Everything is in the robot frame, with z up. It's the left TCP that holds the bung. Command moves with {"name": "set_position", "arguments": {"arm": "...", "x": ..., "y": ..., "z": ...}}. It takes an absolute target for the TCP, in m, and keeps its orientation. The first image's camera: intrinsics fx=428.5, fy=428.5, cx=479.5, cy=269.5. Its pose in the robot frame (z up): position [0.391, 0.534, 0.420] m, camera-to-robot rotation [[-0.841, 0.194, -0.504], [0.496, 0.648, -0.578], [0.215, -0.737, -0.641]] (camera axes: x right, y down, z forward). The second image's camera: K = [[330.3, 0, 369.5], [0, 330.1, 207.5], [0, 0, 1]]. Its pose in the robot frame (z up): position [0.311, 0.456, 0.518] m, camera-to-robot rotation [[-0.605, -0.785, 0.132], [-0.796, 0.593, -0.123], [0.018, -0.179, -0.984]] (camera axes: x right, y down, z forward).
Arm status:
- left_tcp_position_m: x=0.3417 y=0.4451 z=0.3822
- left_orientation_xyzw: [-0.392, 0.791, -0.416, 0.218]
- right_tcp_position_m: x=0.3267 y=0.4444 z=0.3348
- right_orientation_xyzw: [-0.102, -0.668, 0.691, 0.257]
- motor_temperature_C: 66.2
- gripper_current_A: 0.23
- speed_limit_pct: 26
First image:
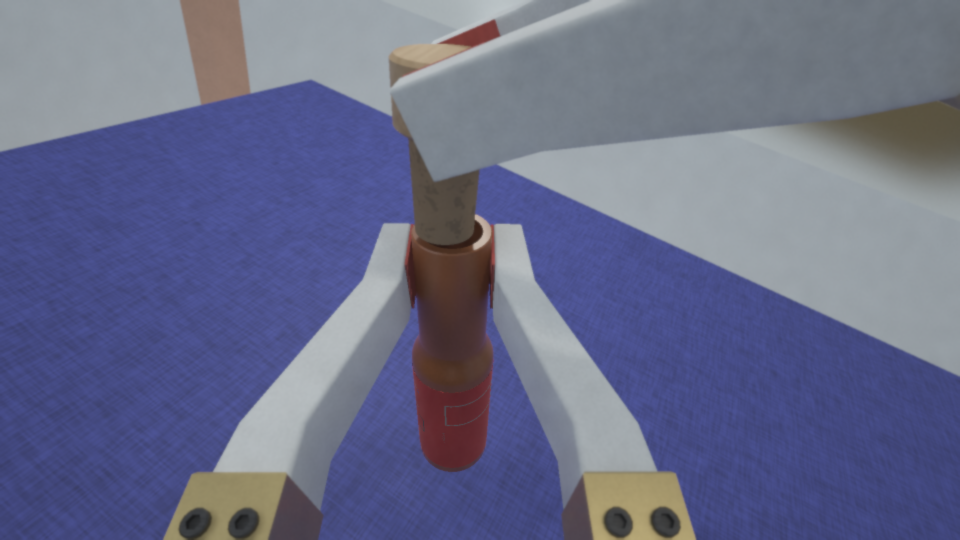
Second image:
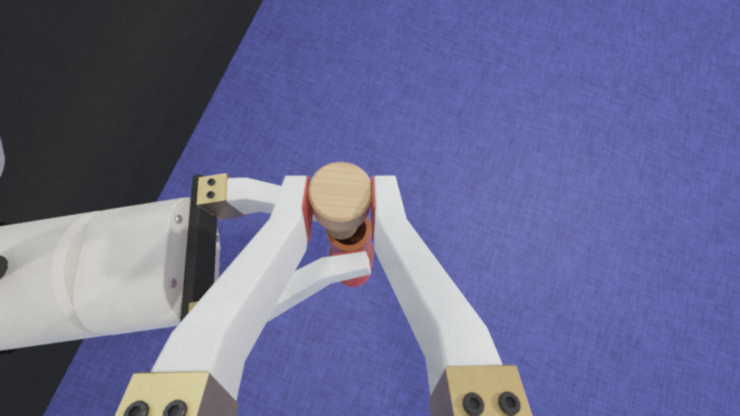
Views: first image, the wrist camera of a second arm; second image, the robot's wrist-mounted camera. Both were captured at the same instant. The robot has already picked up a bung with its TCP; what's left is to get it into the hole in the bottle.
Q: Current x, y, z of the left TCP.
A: x=0.3417 y=0.4451 z=0.3822
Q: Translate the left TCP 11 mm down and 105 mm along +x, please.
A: {"name": "set_position", "arguments": {"arm": "left", "x": 0.4467, "y": 0.4451, "z": 0.3712}}
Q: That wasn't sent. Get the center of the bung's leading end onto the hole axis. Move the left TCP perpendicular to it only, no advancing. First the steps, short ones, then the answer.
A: Now at x=0.3417 y=0.4451 z=0.3822
Move by x=-0.0034 y=-0.0020 z=0.0002
x: 0.3417 - 0.0034 = 0.3383
y: 0.4451 - 0.0020 = 0.4431
z: 0.3822 + 0.0002 = 0.3824
Final answer: {"name": "set_position", "arguments": {"arm": "left", "x": 0.3383, "y": 0.4431, "z": 0.3824}}
